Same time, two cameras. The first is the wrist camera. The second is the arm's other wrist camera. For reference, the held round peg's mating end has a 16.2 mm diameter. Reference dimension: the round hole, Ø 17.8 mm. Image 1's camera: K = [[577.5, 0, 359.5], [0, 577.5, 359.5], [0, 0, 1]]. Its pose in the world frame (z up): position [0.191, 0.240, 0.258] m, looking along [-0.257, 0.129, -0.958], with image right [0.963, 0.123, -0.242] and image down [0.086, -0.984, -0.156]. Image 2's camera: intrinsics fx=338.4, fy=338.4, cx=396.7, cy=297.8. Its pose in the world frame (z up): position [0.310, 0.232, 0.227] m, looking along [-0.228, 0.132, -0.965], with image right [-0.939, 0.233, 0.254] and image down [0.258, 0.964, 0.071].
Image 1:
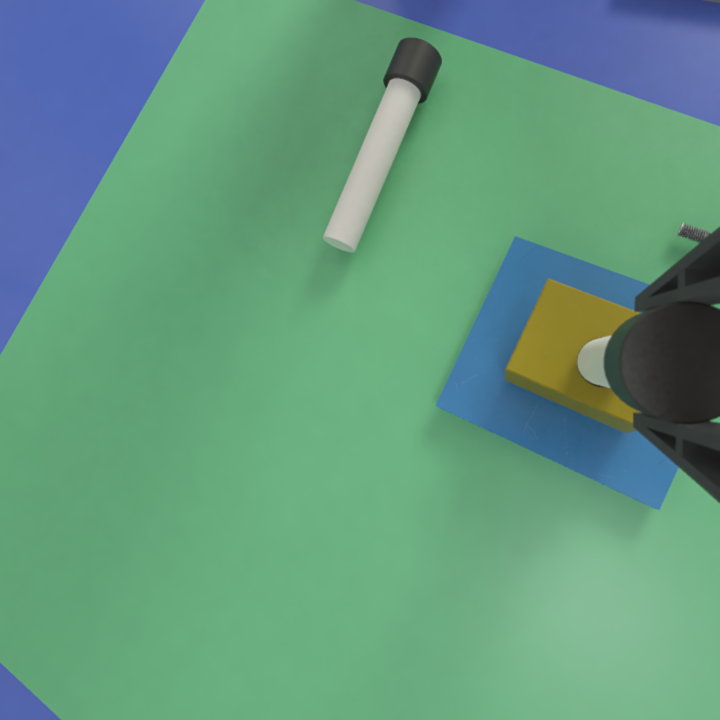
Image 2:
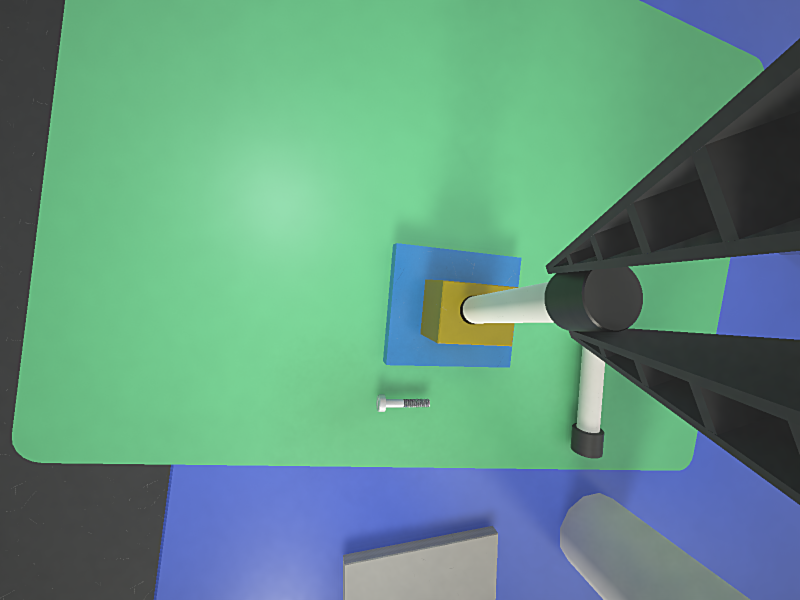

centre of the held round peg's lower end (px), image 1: (601, 361)
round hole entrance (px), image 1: (603, 362)
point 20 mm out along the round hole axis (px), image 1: (613, 352)
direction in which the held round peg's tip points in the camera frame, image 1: [0.25, 0.00, 0.97]
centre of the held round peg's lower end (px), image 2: (475, 309)
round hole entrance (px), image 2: (473, 309)
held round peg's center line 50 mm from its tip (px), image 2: (523, 304)
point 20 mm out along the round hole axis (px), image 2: (490, 313)
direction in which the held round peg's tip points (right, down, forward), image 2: [-0.21, 0.08, 0.97]
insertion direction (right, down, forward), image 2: [-0.25, -0.07, 0.96]
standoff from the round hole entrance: 1.4 mm
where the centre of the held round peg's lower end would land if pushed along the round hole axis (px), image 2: (474, 309)
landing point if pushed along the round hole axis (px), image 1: (601, 362)
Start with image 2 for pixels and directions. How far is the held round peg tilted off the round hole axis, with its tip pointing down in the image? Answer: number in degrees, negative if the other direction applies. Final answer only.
+8
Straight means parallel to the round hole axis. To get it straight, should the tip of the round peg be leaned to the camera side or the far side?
Lean it 4° to the camera side.
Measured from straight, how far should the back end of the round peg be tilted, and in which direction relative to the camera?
4°, away from the camera
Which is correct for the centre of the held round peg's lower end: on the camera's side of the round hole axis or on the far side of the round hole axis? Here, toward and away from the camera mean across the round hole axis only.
far side
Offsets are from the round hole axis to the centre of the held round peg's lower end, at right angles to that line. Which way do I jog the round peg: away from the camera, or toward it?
toward
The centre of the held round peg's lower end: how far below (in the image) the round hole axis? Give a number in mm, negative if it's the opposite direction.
-0.4
